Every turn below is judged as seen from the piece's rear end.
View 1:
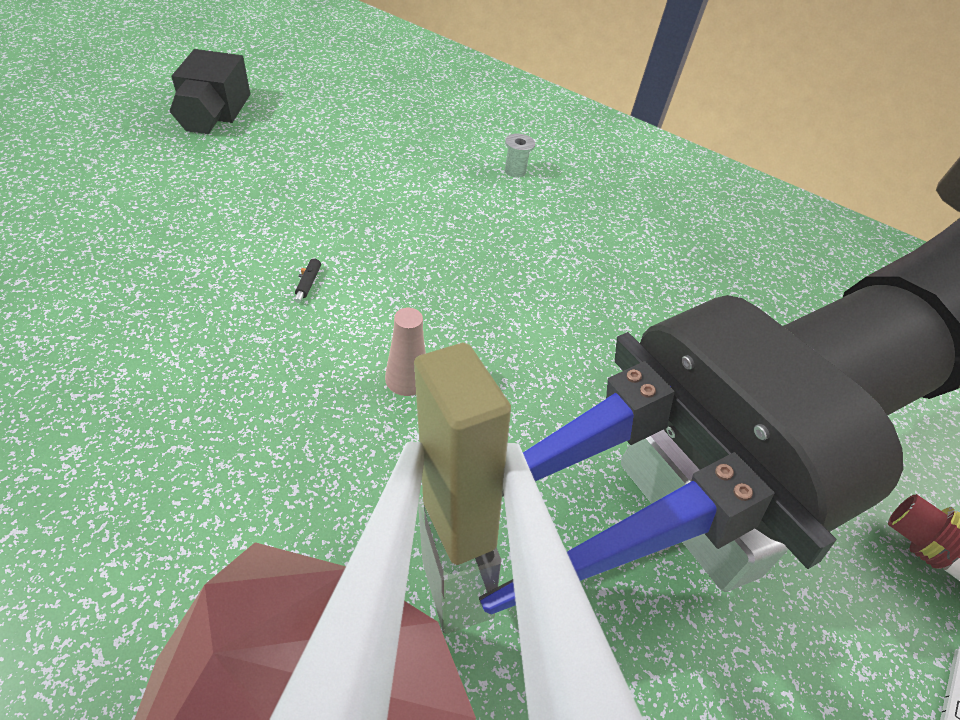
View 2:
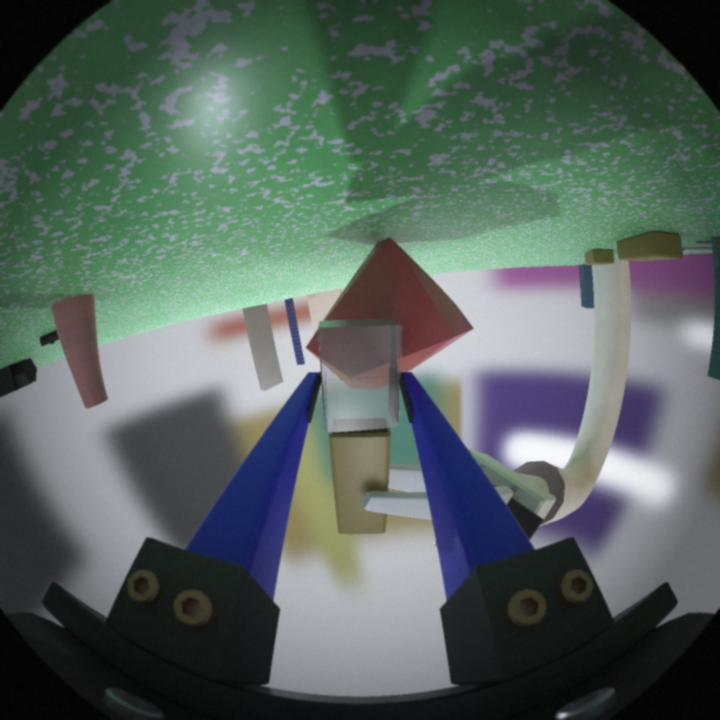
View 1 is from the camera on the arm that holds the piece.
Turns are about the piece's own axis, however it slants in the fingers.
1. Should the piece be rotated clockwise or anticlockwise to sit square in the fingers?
Clockwise

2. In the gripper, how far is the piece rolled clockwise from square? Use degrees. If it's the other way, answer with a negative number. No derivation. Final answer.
-25
